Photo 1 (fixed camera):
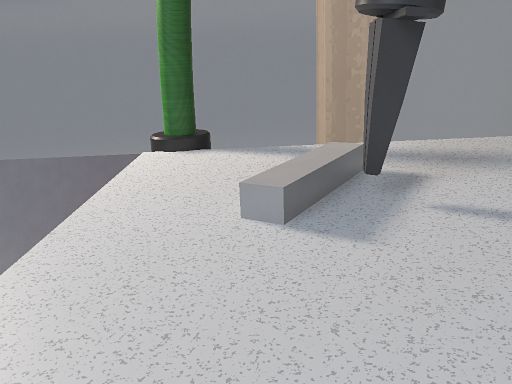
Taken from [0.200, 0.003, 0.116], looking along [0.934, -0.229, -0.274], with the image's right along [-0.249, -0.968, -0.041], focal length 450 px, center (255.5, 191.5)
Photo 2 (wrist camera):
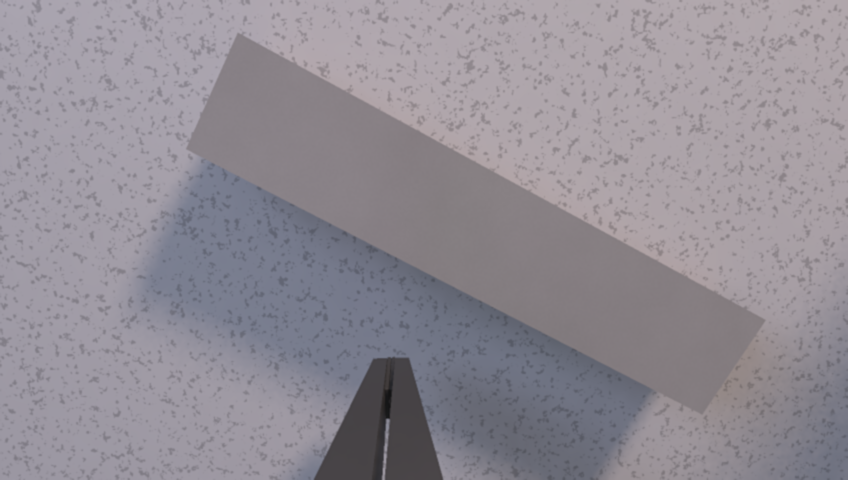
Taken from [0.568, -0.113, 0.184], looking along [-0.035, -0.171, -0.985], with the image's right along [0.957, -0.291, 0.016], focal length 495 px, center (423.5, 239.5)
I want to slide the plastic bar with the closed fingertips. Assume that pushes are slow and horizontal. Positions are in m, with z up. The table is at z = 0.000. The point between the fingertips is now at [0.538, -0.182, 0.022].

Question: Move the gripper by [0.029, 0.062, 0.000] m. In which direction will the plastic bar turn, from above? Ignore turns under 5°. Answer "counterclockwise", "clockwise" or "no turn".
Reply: clockwise
